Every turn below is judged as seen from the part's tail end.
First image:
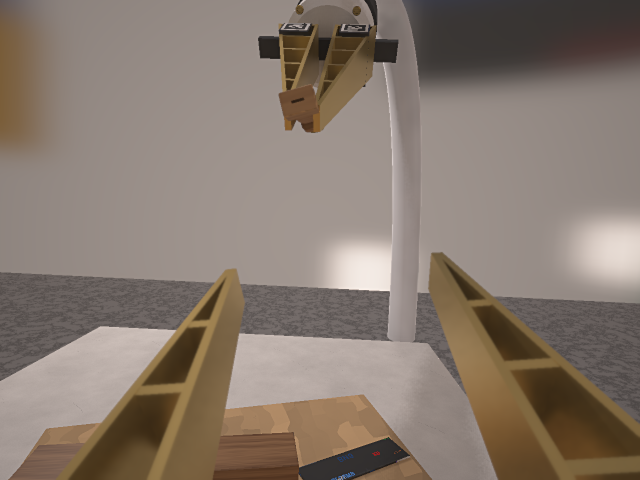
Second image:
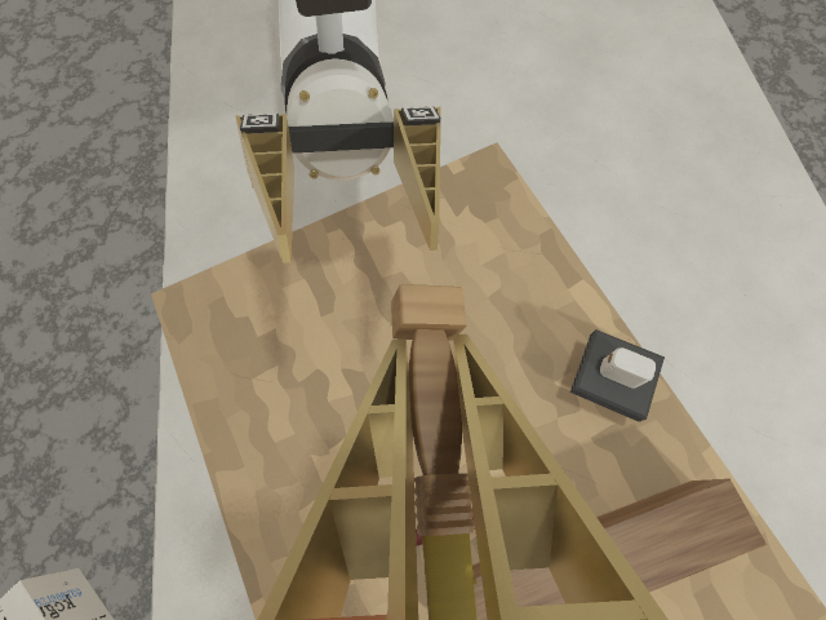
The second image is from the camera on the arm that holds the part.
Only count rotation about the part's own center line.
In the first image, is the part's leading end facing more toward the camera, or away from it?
toward

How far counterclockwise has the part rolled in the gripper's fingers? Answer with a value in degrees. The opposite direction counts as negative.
-17.5
